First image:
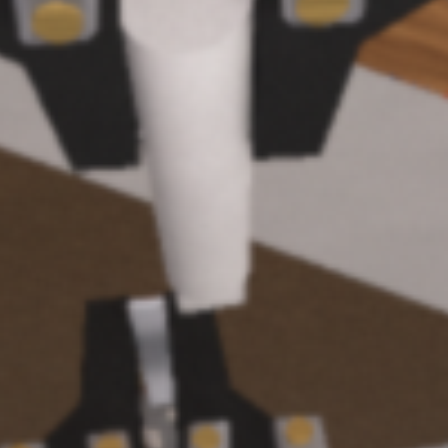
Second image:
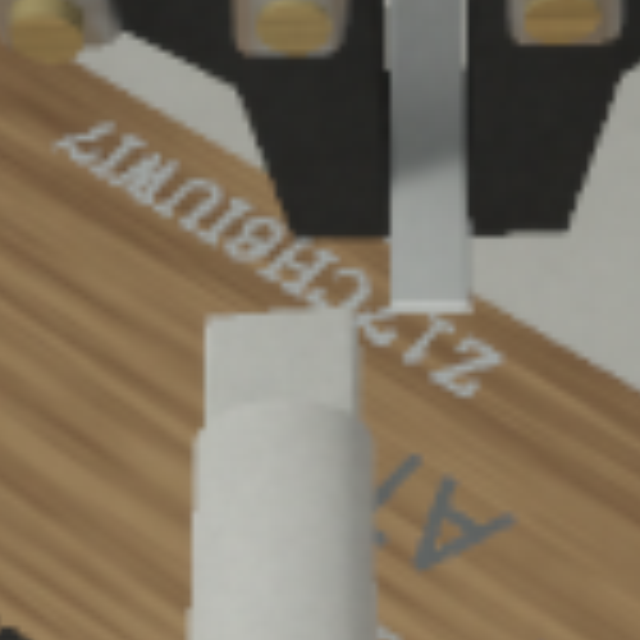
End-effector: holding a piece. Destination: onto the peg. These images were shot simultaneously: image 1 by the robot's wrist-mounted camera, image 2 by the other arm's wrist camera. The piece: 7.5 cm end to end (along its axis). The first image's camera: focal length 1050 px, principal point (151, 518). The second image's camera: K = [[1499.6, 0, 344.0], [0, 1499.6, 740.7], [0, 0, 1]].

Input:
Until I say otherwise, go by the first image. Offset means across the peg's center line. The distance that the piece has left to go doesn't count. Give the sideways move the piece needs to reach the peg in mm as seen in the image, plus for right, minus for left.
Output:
-11 mm

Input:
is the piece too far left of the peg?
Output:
no

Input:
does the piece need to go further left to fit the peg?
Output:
yes

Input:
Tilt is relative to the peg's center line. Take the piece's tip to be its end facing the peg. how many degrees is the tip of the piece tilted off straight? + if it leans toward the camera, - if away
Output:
-2°

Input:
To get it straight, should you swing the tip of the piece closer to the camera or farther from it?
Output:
closer

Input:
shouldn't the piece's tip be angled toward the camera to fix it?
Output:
yes
